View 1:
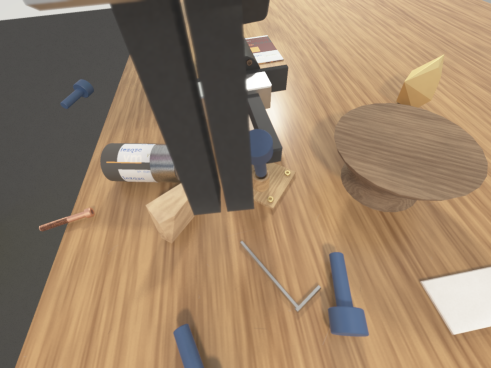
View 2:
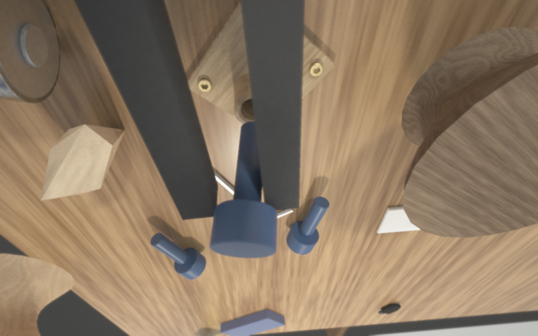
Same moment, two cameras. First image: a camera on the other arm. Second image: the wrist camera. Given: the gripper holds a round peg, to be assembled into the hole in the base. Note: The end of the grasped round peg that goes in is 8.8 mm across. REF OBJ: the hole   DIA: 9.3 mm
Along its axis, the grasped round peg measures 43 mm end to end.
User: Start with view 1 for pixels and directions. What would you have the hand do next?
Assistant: Swing the round peg's rear end 4 deg right and 16 deg farther from the camera, pivoting on its tip. Shift the round peg 3.2 mm farther from the camera. Then guide it straight in.

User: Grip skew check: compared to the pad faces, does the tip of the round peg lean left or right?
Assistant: Right

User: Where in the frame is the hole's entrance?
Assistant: [260, 173]

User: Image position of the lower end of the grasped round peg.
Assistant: [261, 171]

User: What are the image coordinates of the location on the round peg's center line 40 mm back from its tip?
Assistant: [256, 145]

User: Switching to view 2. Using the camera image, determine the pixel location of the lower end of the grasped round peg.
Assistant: [253, 128]

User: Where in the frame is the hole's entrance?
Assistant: [253, 110]

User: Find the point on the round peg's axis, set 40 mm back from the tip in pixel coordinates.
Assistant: [243, 239]

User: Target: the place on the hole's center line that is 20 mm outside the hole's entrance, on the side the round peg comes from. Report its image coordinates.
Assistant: [256, 146]

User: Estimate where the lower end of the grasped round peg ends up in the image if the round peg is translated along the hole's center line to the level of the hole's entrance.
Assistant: [252, 118]

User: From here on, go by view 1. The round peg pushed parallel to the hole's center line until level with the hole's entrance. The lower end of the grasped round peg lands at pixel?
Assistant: [261, 177]

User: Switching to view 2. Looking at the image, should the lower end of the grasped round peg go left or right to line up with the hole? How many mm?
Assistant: Right, 0.6 mm

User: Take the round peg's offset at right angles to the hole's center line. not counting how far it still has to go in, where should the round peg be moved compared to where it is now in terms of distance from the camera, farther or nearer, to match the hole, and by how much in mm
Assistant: nearer, 3.1 mm

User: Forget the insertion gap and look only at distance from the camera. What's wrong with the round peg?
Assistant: Too far from the camera.
